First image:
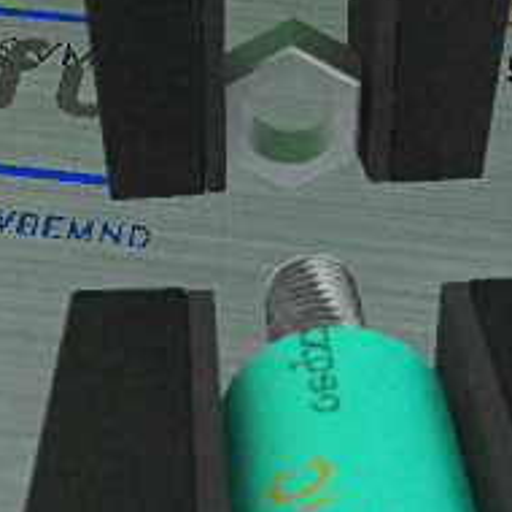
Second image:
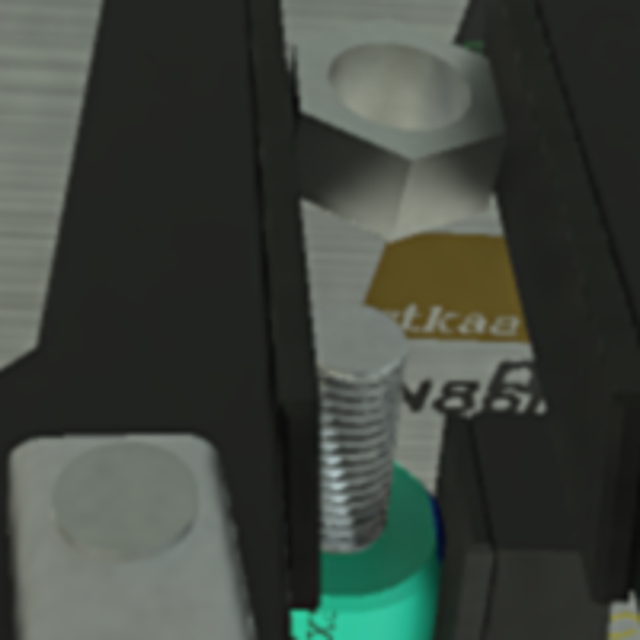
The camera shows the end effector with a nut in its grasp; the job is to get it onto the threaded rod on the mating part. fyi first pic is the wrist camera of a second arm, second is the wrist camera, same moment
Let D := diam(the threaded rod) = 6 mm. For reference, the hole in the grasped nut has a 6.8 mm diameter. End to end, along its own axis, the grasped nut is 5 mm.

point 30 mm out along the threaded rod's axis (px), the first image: [278, 95]
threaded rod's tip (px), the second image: [353, 337]
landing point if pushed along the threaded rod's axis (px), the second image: [356, 399]
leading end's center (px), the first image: [290, 121]
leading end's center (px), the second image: [379, 169]
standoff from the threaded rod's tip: 15.1 mm
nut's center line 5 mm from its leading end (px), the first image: [292, 90]

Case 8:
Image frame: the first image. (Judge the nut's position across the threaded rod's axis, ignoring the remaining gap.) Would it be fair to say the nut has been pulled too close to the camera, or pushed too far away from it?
pulled

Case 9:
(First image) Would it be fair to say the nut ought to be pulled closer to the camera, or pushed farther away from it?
pushed

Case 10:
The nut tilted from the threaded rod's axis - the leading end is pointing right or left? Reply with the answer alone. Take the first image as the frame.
left

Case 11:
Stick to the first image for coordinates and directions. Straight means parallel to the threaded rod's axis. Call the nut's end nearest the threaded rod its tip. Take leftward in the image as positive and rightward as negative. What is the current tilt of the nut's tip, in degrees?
6°
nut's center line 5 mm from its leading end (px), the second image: [399, 86]

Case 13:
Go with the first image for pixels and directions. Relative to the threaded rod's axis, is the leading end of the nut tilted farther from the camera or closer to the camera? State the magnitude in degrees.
1 deg farther
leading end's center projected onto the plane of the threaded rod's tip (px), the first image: [307, 225]
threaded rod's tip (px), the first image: [310, 291]
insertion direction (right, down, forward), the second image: [-0.02, 0.85, 0.52]
